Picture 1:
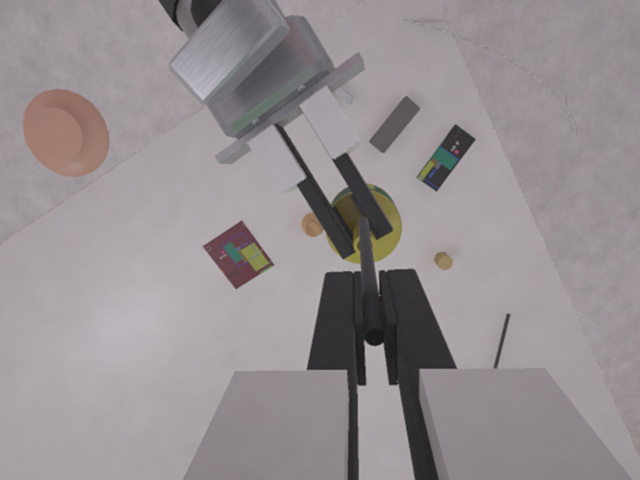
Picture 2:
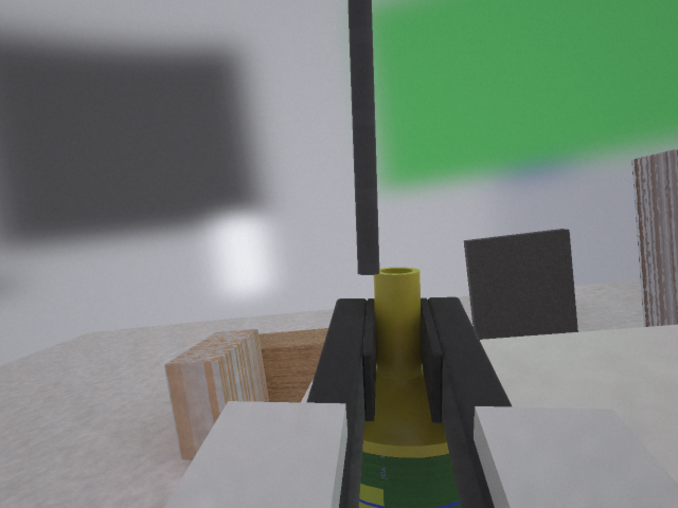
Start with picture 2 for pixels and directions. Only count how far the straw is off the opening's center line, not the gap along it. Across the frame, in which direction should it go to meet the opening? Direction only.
right
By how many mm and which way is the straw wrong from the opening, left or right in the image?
8 mm left
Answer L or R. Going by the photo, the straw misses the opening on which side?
L
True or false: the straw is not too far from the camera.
True
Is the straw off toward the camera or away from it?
toward
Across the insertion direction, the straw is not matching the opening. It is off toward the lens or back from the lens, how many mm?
Toward the lens, 14 mm.
